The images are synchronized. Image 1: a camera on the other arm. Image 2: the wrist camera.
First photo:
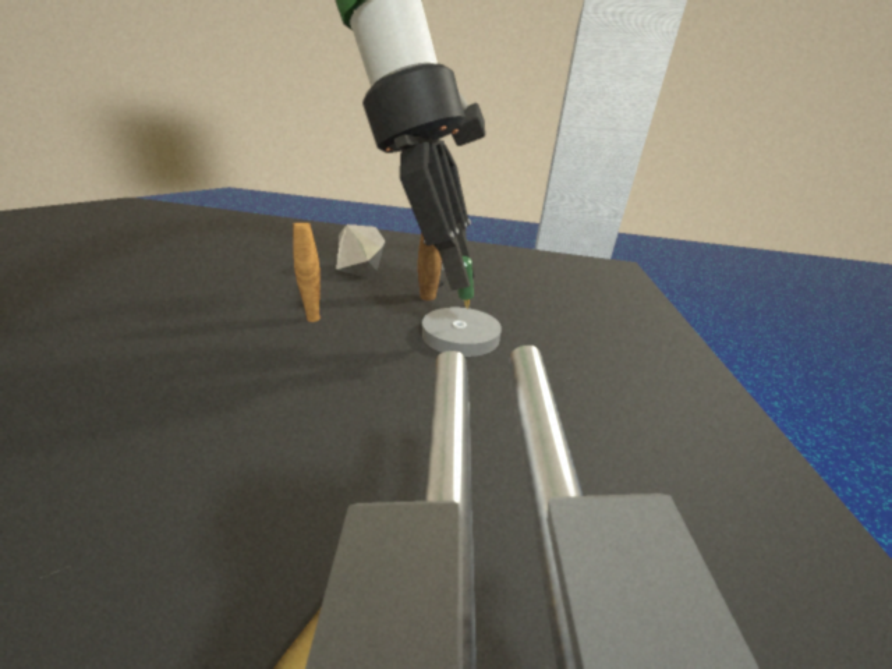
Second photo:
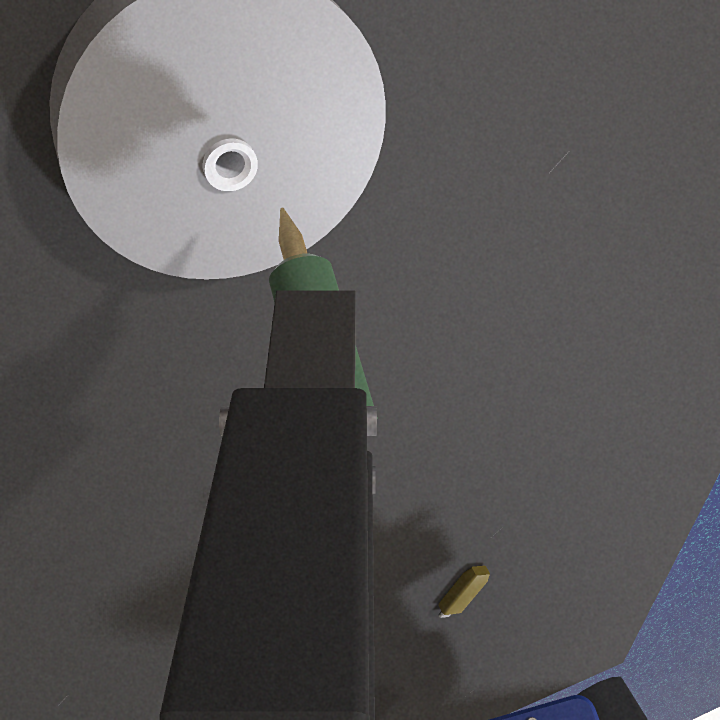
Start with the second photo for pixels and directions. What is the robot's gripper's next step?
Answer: Swing the held pin's rear end 11 deg to the right and 17 deg nearer to the camera, pivoting on its tip. Shift the held pin 5.8 mm to the left and 4.1 mm nearer to the camera. Then push it straight in.
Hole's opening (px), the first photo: [459, 323]
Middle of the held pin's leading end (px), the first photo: [467, 309]
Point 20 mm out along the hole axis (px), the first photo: [461, 305]
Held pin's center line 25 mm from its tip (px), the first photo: [465, 289]
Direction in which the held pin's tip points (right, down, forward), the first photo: [0.11, 0.69, 0.71]
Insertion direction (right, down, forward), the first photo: [-0.07, 0.88, 0.47]
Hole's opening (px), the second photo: [231, 167]
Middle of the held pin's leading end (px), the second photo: [282, 208]
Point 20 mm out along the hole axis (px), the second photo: [255, 213]
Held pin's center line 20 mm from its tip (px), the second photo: [302, 282]
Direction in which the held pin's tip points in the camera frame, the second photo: [-0.27, -0.89, 0.38]
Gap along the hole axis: 17.8 mm
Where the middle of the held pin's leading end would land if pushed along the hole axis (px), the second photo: [259, 169]
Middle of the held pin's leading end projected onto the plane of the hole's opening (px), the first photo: [465, 325]
